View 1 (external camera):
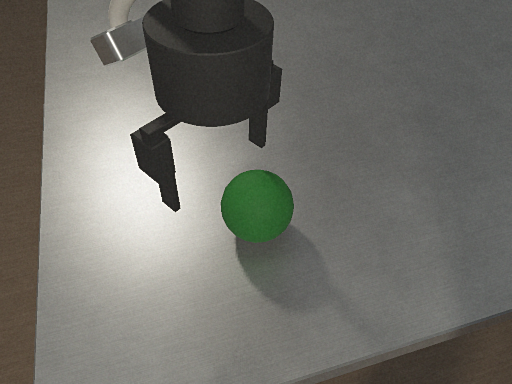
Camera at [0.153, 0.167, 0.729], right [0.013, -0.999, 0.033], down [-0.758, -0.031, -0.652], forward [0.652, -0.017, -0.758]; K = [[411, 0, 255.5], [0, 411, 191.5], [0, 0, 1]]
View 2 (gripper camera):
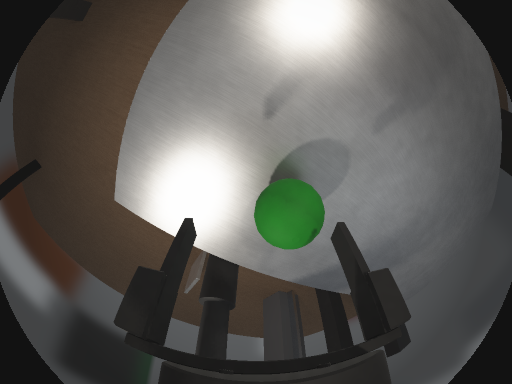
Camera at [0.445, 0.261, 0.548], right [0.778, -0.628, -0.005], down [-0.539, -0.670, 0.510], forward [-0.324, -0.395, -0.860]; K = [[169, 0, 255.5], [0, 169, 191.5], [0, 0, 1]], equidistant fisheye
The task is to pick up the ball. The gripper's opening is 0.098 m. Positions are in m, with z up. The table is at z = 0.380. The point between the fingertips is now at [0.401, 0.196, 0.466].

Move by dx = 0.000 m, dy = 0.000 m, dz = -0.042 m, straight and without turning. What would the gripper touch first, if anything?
The ball

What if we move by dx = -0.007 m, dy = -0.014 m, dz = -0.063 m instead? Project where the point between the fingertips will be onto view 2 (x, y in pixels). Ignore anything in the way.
[266, 198]

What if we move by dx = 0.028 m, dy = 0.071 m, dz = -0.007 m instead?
[224, 112]

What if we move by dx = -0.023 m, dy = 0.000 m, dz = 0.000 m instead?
[241, 244]

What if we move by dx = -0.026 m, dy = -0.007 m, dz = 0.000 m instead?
[244, 250]
